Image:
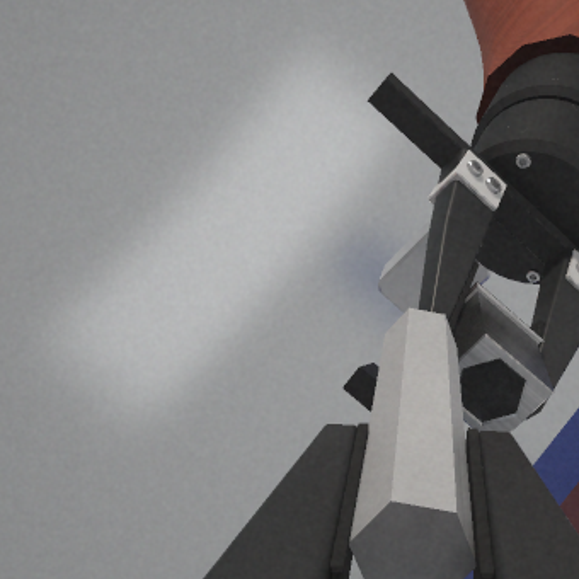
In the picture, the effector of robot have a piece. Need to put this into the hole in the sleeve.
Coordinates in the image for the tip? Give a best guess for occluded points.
(421, 340)
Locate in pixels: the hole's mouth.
(490, 392)
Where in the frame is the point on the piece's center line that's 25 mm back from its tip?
(419, 390)
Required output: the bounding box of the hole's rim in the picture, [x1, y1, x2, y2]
[457, 361, 524, 422]
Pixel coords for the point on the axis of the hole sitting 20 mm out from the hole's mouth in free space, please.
(498, 439)
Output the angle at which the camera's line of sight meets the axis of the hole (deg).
28
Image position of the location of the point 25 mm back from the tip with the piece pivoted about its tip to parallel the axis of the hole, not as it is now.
(418, 394)
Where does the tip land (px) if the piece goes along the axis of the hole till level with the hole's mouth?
(421, 335)
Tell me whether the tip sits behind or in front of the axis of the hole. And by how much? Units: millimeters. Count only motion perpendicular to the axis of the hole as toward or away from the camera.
15 mm in front
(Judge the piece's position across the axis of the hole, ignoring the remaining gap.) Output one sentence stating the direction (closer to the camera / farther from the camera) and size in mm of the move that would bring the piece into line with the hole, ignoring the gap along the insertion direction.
Move it 15 mm farther from the camera.
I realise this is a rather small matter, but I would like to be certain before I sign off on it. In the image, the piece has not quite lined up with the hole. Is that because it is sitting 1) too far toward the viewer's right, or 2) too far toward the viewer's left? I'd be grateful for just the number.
2
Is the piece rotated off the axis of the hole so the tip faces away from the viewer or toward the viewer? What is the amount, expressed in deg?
2° away
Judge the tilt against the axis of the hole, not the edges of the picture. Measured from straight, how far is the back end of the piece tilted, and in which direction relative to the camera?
2°, toward the camera
